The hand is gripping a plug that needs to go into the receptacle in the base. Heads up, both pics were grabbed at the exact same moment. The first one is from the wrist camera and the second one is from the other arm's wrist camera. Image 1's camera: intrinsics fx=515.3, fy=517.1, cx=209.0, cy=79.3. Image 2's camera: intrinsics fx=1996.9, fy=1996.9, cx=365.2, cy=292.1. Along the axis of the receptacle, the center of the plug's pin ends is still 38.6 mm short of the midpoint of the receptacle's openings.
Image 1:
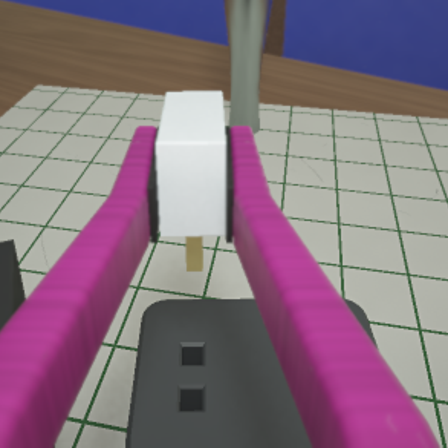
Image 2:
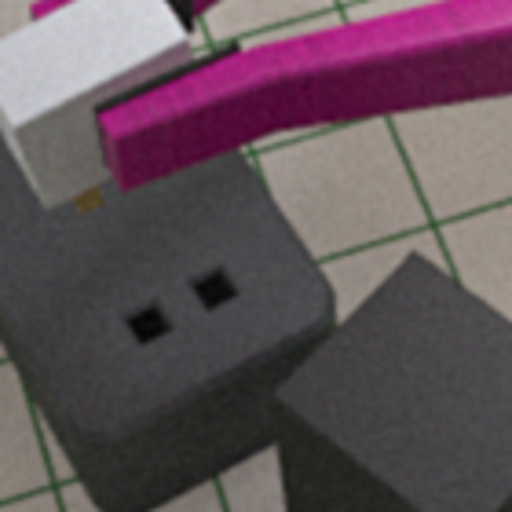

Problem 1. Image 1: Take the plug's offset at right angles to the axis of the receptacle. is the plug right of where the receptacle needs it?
yes
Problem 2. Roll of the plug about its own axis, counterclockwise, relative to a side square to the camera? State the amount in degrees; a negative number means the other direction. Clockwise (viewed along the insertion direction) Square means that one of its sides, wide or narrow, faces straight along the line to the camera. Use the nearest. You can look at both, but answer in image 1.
-2
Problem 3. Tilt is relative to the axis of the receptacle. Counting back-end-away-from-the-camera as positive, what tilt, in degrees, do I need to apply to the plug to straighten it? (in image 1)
-3 degrees
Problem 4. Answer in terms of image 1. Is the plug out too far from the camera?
Yes
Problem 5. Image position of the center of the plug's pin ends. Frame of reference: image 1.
[195, 247]
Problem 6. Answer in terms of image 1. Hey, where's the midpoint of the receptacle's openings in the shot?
[191, 374]
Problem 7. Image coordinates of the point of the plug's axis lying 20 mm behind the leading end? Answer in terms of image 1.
[193, 172]
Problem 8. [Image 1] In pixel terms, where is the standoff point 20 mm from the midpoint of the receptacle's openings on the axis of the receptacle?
[190, 318]
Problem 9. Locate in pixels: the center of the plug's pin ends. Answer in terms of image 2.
[125, 180]
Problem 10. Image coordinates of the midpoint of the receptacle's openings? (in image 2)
[181, 305]
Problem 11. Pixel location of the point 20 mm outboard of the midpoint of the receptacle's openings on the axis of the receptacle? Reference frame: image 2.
[167, 242]
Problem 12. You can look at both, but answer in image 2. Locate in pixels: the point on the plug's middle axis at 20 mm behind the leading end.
[98, 104]
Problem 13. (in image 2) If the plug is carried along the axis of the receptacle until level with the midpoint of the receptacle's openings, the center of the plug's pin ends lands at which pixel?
[156, 309]
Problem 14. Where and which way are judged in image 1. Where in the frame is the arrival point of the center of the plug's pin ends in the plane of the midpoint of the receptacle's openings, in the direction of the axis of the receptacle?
[197, 361]
